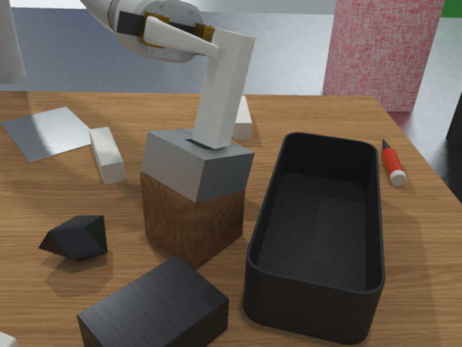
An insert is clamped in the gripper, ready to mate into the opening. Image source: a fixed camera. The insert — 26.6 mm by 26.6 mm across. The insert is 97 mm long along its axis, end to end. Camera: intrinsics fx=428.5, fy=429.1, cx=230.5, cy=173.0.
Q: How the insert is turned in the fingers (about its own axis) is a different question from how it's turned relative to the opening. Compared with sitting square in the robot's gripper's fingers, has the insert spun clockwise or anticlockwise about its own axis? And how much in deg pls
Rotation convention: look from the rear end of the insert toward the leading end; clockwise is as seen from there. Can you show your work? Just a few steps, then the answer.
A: Across its leading end, its midline runs from (199, 137) to (222, 147)
Square in the fingers, that would run from (202, 137) to (220, 147)
So it's rolled about 17° anticlockwise
So: anticlockwise, 17°
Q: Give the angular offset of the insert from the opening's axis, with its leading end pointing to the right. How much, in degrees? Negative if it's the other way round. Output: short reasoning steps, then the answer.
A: Leading end at (210, 142)
50 mm back along its center line: (223, 88)
If it were straight, that would be at (223, 88)
The difference has a component of 0.0 px to the right
At about 1.15 px/mm, that's 0.0 / 1.15 = 0.0 mm
Its rear end leans asin(0.0 / 50) = 0° that way
So: 0
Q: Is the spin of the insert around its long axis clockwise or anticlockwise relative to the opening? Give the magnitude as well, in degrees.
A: anticlockwise, 7°
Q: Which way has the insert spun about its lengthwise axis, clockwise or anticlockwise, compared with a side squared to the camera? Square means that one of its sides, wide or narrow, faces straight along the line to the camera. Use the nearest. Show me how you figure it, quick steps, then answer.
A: Across its leading end, its midline runs from (199, 137) to (222, 147)
Square to the camera, that would run from (196, 138) to (225, 145)
So it's rolled about 31° clockwise
So: clockwise
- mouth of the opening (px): (205, 143)
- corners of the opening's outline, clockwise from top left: (183, 138), (204, 136), (226, 147), (206, 149)
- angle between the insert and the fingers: 88°
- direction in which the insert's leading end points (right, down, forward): [-0.23, 0.92, 0.33]
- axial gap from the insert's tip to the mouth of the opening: 2.8 mm
